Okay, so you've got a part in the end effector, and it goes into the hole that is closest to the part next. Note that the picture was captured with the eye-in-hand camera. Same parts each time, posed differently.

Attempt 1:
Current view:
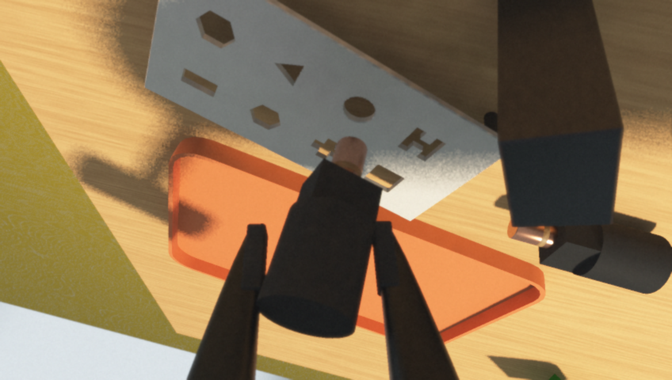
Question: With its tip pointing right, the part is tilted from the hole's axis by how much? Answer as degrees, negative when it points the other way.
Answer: 0

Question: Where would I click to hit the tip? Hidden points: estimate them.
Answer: (352, 147)

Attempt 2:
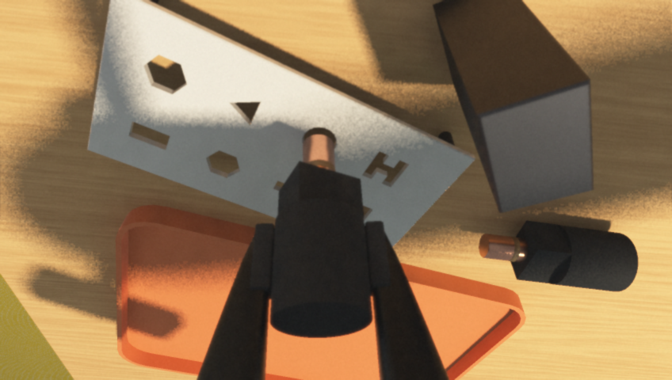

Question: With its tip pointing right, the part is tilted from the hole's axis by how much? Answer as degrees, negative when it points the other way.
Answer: -5

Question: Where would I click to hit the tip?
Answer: (318, 144)

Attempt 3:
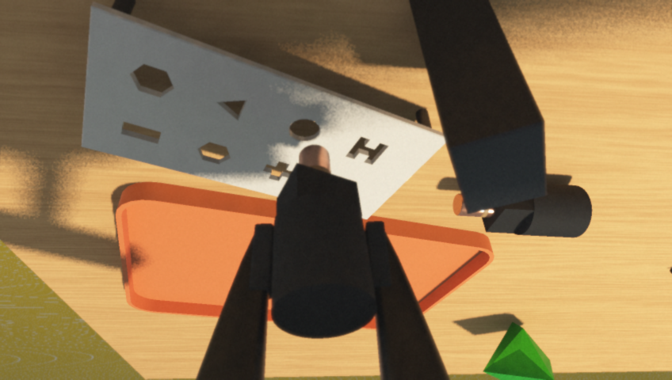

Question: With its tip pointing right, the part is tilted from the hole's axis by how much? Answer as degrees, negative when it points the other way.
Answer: -2

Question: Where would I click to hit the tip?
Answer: (314, 155)

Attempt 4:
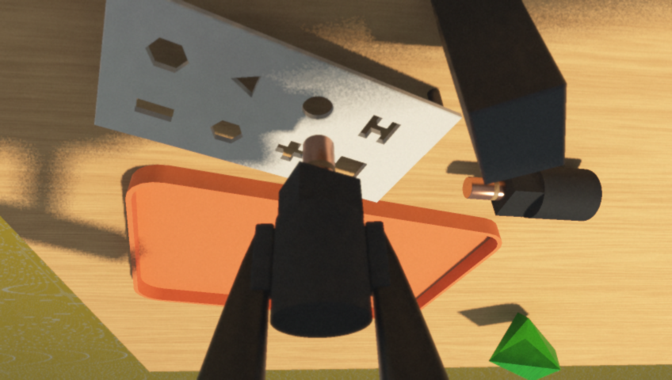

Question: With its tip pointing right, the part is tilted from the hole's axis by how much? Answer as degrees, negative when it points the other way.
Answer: 0

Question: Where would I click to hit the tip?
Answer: (318, 144)
